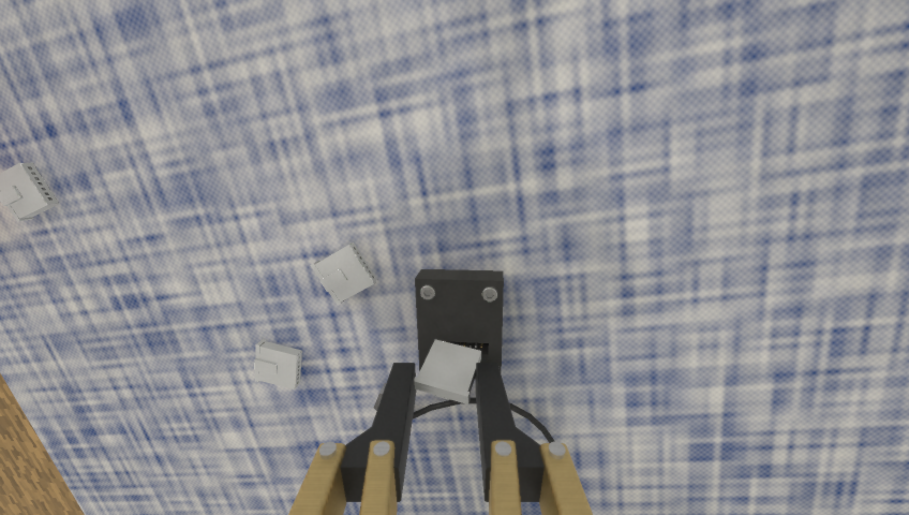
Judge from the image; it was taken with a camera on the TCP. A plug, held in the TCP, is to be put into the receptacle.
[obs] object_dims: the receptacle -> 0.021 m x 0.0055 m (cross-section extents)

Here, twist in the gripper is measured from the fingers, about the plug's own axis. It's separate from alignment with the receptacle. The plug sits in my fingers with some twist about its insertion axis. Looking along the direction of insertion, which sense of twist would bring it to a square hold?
Clockwise

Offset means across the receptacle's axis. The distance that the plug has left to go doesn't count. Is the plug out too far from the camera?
No

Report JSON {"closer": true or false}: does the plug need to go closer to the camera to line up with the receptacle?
{"closer": false}

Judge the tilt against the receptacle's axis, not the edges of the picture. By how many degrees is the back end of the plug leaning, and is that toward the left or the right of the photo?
9°, toward the left.

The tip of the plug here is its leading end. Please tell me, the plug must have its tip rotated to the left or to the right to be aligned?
To the left.

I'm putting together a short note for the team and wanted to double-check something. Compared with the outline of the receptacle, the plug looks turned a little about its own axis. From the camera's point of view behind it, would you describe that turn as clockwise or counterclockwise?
Clockwise

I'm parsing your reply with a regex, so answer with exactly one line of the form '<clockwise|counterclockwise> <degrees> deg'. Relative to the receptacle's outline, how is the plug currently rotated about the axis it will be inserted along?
clockwise 3 deg

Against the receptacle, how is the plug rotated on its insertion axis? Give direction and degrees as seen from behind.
Clockwise 3°

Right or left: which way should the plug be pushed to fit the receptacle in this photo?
It should be pushed to the right.

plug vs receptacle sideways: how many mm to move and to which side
2.4 mm, right

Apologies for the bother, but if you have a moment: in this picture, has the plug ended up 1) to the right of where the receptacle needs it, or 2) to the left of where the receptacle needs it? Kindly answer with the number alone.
2

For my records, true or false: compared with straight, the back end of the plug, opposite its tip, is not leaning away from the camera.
False

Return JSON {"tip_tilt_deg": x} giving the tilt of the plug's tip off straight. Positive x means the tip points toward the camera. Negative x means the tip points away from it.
{"tip_tilt_deg": 23}

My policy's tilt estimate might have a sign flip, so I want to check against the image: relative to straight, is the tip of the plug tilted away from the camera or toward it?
The tip is tilted toward the camera.
